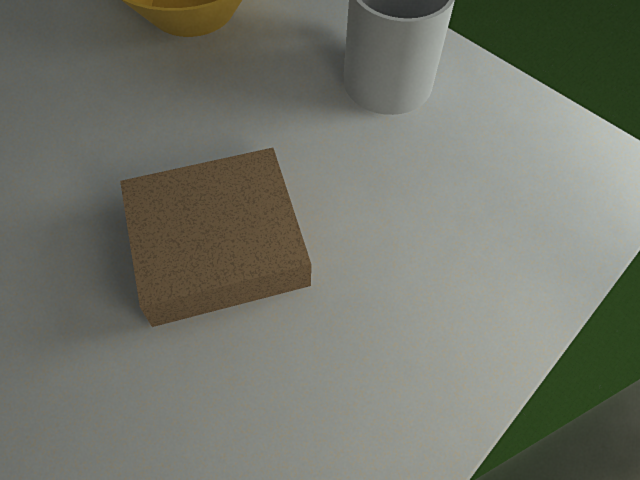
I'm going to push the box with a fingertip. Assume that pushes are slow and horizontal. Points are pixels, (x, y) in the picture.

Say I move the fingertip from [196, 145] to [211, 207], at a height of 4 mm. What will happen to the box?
It slides along with almost no turn.
